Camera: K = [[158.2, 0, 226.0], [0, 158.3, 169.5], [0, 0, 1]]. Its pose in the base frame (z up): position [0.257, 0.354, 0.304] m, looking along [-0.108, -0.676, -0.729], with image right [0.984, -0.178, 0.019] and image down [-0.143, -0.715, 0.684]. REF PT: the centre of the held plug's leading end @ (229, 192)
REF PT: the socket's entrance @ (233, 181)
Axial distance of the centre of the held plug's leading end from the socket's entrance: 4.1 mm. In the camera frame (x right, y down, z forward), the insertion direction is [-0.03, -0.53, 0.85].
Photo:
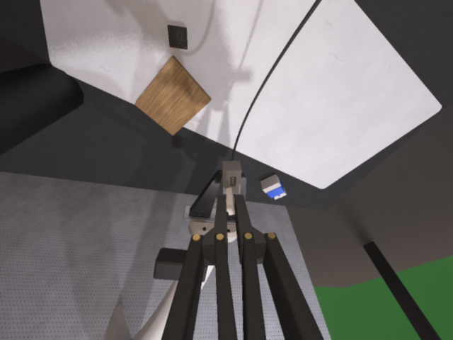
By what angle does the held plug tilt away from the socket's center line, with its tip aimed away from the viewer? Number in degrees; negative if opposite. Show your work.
If it were straight, the held plug would be seen about 40° from end-on
It's seen about 42° from end-on
Its rear end leans 42 - 40 = 2° away from the viewer, so its tip points toward the viewer
So: -2

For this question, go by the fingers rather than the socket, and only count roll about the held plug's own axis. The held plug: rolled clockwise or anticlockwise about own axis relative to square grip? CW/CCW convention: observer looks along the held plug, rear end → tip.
anticlockwise

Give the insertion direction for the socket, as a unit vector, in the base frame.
[-0.04, -0.19, -0.98]

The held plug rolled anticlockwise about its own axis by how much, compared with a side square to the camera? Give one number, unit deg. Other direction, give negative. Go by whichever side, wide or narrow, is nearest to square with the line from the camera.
8

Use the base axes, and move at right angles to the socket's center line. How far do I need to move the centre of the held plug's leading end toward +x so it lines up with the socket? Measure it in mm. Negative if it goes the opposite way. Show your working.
Move to the right ≈ 4.2 mm, along [0.99, -0.10, -0.03]
Move away from the viewer ≈ -9.7 mm, along [-0.09, -0.98, 0.20]
x: 4.2 × 0.99 + -9.7 × -0.09 = 5.0 mm
So: 5.0

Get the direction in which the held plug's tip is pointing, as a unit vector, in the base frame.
[-0.04, -0.15, -0.99]

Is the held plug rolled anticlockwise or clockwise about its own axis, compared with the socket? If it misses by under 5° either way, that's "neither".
anticlockwise

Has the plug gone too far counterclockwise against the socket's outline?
Yes

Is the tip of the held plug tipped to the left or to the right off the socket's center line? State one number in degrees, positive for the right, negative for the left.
0

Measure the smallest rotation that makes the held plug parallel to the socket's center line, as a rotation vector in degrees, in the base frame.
[-2, 0, 0]

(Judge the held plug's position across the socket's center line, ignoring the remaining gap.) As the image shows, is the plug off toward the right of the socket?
No

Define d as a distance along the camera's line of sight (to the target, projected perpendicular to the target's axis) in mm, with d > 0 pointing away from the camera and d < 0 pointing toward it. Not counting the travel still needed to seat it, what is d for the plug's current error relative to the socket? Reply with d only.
9.7

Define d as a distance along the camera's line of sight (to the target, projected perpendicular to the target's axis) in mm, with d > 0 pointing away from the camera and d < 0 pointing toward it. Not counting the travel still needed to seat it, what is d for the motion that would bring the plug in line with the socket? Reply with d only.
-9.7

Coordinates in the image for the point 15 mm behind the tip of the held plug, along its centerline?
(230, 202)

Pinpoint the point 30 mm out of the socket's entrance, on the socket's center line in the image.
(235, 202)

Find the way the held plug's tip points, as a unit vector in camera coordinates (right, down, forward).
[-0.03, -0.56, 0.83]

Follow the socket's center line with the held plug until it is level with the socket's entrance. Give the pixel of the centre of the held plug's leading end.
(229, 189)

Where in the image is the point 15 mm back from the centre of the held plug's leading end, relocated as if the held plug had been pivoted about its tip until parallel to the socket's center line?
(230, 202)
